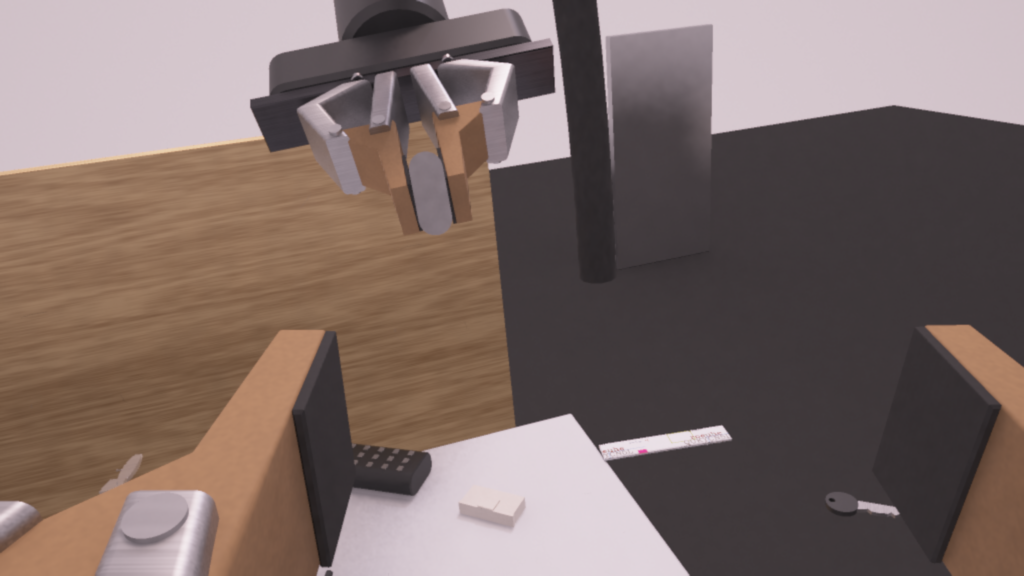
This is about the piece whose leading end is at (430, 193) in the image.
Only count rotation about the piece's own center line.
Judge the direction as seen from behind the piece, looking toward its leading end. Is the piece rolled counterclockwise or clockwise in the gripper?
counterclockwise

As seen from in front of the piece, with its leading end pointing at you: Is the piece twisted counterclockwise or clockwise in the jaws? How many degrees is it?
clockwise, 2°

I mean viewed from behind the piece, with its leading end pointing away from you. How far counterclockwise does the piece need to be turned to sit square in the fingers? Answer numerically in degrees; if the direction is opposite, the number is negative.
-2
